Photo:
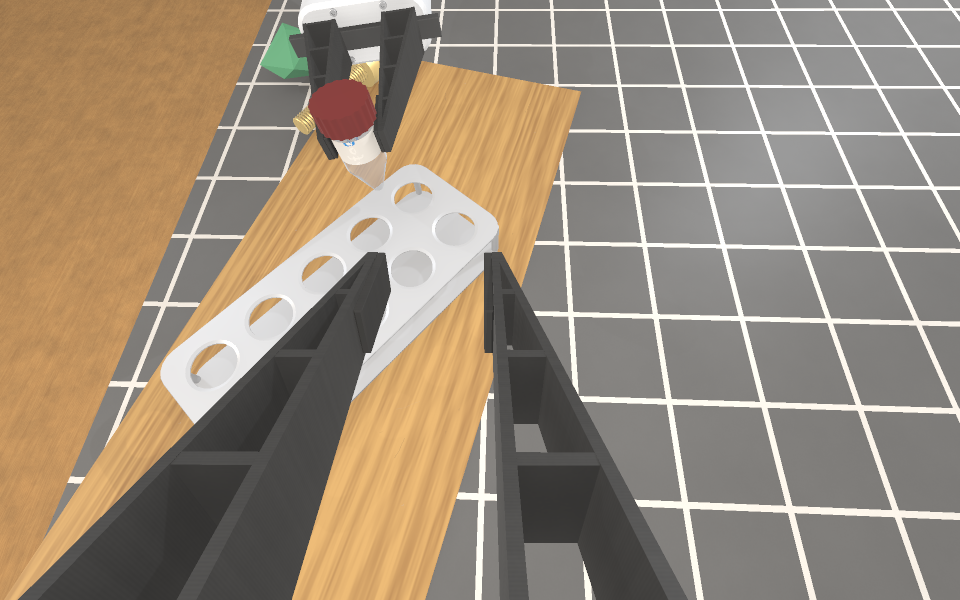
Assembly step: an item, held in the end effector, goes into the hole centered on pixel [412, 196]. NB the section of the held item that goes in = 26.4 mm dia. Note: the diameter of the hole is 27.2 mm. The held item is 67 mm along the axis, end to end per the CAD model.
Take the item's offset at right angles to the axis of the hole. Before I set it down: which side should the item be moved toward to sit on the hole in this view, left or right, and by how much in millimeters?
Right, 20.5 millimeters

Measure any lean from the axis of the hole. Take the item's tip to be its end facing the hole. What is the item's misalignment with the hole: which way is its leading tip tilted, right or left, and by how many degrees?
Right, 4 degrees

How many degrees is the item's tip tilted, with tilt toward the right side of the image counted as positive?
4°

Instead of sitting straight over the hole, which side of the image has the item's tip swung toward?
Right

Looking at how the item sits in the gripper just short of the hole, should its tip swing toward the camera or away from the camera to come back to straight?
Its tip should swing 4° away from the camera.
